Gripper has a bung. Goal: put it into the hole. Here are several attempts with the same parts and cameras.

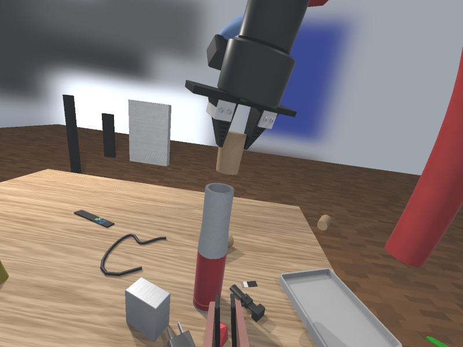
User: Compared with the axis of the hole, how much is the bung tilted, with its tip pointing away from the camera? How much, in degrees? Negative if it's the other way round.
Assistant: -2

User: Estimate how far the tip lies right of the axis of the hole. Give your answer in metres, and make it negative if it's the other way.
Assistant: 0.005
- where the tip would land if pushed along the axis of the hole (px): (224, 189)
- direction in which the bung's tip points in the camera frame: [-0.18, 0.95, 0.25]
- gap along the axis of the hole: 0.022 m

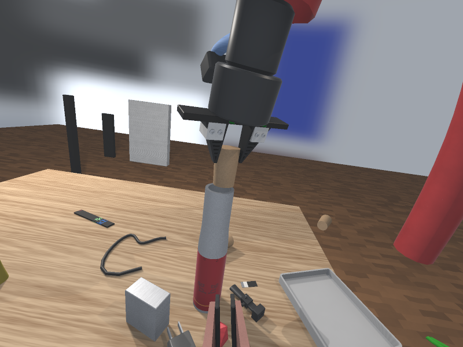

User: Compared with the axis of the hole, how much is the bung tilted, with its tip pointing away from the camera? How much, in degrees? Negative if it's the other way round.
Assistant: -1

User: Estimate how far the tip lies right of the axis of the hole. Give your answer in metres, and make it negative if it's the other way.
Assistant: 0.003
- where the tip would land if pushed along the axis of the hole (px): (223, 187)
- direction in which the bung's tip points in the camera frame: [-0.12, 0.95, 0.29]
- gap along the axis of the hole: 0.005 m

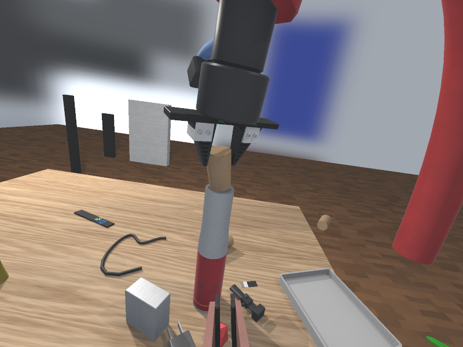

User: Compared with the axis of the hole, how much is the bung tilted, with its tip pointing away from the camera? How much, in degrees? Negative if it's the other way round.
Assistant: 11

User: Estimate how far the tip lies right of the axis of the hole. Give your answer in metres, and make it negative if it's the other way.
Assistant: 0.000
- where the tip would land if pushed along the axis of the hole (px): (219, 188)
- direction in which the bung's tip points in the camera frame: [0.02, 0.88, 0.48]
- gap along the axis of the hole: 0.003 m

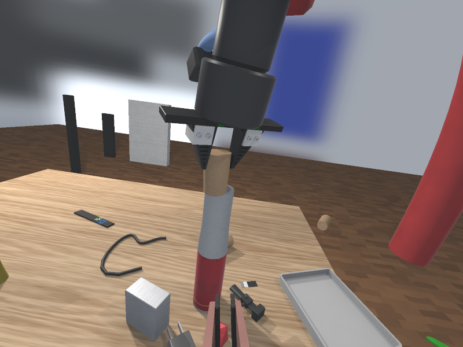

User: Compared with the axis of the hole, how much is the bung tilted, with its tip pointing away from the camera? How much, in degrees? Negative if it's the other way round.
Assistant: 2

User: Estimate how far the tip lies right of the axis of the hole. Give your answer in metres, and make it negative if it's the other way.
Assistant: -0.005
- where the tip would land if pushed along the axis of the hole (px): (214, 193)
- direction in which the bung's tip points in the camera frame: [-0.09, 0.94, 0.33]
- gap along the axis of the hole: 0.002 m

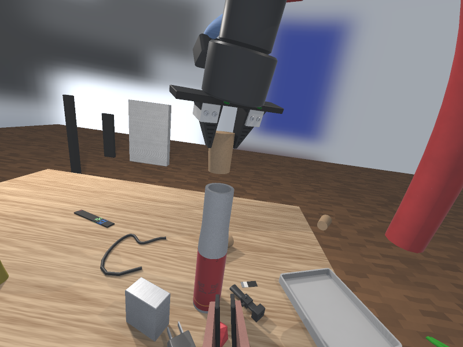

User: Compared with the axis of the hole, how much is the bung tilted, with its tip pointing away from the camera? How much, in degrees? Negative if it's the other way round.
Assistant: -1

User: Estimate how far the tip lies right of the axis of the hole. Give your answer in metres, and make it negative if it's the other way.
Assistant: -0.003
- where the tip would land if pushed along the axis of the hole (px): (217, 187)
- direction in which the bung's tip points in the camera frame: [-0.09, 0.95, 0.28]
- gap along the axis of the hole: 0.020 m

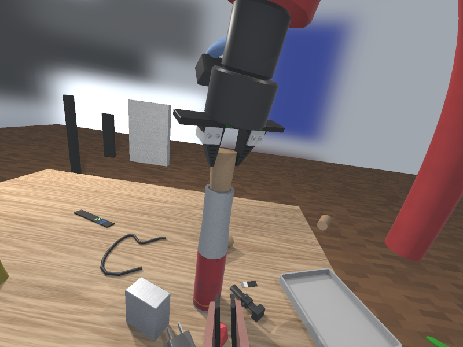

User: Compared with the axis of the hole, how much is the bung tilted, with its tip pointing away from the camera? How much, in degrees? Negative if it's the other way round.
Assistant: 0

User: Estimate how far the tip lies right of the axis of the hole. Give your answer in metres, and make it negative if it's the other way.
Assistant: 0.000
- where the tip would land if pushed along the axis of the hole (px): (219, 188)
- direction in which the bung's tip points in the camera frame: [-0.13, 0.95, 0.30]
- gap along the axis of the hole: 0.001 m

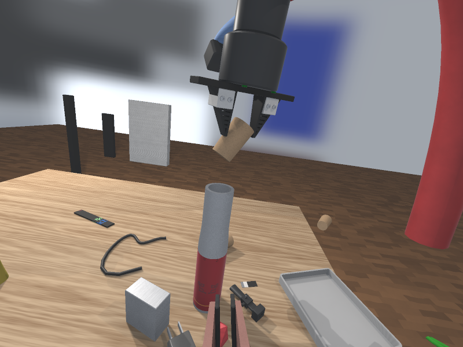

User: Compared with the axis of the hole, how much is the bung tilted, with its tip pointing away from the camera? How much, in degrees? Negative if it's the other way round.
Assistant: -16

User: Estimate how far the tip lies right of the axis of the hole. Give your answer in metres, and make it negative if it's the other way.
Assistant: -0.003
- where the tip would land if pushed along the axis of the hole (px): (217, 186)
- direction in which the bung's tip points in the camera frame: [-0.60, 0.80, -0.01]
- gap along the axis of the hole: 0.037 m

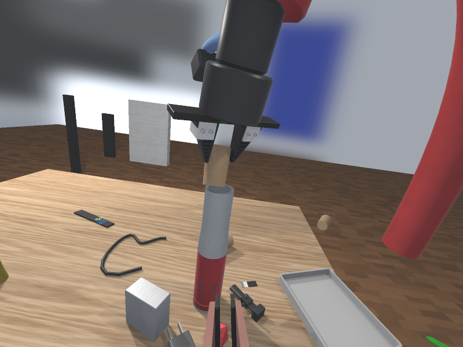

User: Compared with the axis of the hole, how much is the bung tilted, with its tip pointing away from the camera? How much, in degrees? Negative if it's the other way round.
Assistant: -21

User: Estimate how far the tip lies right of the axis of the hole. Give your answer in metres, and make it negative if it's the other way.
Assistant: -0.007
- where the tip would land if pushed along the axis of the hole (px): (213, 190)
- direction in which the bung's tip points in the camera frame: [-0.13, 0.99, -0.07]
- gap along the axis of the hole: 0.006 m
